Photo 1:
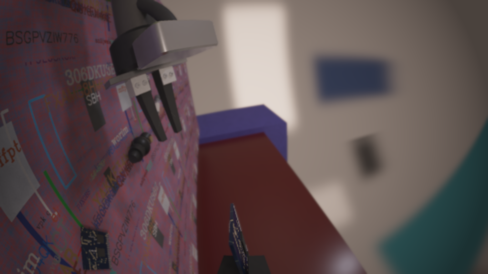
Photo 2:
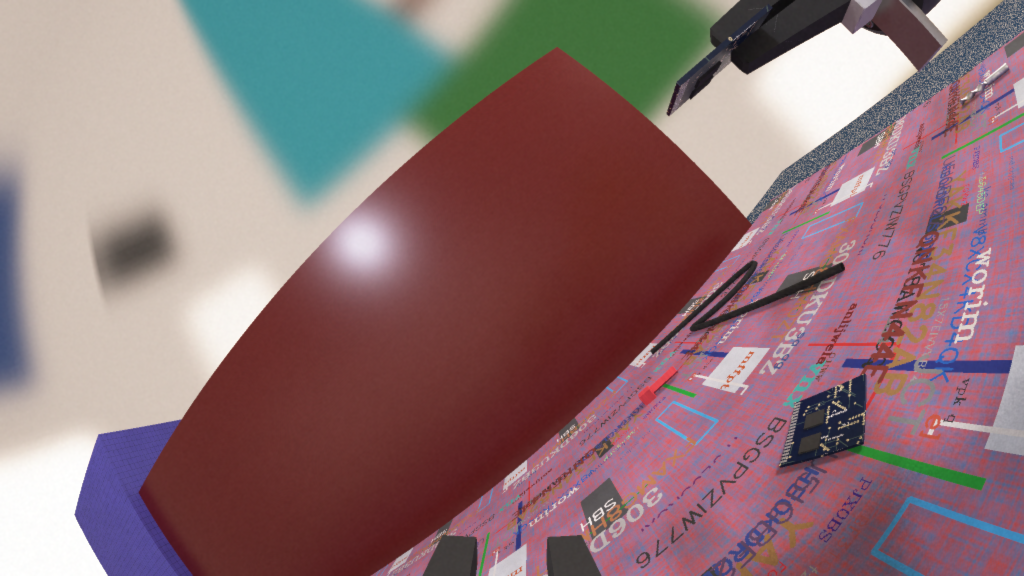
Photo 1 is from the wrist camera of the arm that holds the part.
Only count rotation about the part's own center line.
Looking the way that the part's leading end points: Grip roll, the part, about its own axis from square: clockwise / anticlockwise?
anticlockwise
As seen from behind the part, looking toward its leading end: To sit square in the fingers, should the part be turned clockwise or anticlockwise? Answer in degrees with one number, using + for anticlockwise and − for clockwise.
-14
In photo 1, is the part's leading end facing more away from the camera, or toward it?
away
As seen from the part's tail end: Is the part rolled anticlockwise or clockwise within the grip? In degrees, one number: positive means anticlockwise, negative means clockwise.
14
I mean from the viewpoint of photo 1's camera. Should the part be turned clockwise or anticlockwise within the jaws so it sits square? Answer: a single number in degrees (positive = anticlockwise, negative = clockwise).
-14
